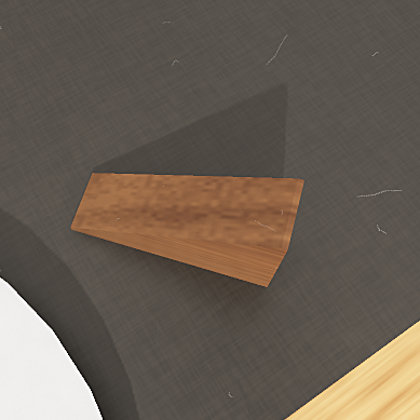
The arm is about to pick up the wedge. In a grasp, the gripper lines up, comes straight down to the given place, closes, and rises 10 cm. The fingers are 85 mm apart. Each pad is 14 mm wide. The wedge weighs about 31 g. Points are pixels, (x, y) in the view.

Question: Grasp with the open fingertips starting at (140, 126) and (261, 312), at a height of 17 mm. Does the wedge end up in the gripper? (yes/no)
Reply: no
